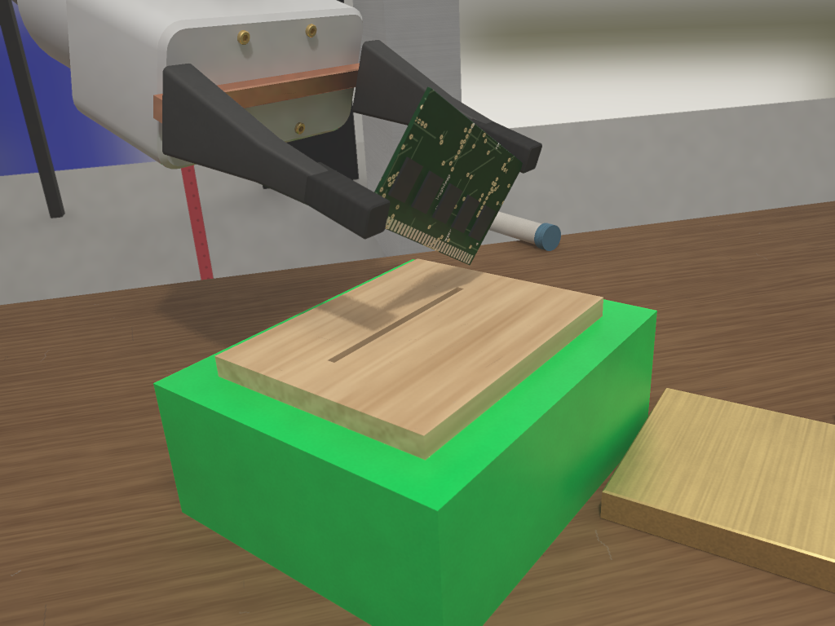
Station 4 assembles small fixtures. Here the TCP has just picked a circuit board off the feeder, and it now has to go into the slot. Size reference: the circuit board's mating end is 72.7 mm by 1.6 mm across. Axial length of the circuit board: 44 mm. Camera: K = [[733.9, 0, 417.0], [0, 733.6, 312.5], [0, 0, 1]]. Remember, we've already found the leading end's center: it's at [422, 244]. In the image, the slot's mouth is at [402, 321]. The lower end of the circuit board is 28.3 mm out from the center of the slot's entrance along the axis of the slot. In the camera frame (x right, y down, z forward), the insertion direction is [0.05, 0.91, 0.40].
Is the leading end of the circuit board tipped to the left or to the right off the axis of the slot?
Left

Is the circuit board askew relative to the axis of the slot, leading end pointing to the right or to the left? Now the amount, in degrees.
Left, 30.8°

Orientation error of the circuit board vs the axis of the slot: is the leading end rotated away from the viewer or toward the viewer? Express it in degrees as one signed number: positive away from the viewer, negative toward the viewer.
-14.6

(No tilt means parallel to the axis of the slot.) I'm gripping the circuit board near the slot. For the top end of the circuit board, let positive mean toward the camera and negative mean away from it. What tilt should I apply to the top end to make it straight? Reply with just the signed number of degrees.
14.6

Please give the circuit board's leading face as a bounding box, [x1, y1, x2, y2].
[363, 219, 468, 264]

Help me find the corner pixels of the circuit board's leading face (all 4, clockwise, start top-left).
[363, 219], [465, 263], [468, 264], [367, 221]

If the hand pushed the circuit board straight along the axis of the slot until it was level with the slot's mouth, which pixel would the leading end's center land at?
[425, 319]

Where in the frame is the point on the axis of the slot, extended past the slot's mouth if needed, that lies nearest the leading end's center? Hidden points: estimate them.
[397, 246]
